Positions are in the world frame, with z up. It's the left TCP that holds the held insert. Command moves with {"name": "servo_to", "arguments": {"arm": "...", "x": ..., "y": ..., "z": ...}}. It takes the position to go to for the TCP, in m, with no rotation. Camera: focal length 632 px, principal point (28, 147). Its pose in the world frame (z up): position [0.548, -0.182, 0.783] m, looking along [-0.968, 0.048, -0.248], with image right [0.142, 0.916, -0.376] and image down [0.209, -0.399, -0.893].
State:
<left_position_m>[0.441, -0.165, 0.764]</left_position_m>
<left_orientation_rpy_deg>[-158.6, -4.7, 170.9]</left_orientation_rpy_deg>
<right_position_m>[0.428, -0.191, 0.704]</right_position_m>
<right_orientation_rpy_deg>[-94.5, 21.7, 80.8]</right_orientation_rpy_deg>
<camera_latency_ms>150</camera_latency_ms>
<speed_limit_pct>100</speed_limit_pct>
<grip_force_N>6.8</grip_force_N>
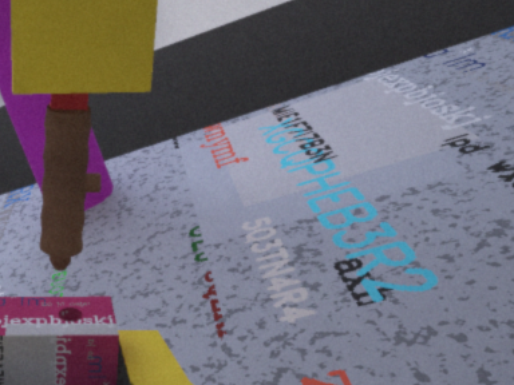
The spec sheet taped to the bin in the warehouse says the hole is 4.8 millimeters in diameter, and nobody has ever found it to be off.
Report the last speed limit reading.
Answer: 100%
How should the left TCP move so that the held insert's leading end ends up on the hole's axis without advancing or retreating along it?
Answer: {"name": "servo_to", "arguments": {"arm": "left", "x": 0.444, "y": -0.164, "z": 0.763}}
